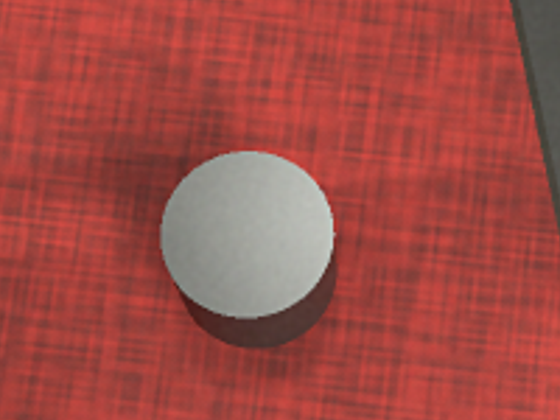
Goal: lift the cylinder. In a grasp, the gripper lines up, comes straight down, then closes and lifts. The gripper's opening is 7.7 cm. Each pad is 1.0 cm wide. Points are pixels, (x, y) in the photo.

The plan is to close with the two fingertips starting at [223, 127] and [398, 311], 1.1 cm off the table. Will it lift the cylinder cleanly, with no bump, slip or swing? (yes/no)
no
